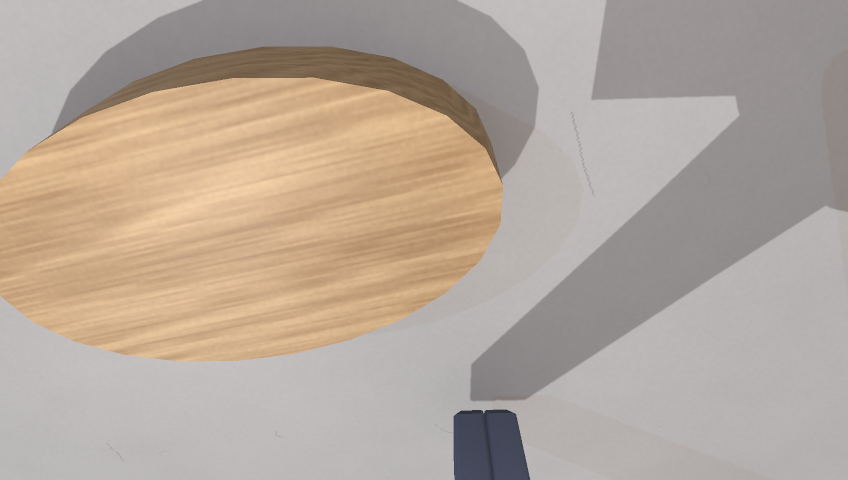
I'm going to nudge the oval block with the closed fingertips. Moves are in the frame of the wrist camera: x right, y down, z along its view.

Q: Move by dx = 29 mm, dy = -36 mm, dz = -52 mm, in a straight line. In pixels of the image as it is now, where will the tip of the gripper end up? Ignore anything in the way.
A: (822, 258)

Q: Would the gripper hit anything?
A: No
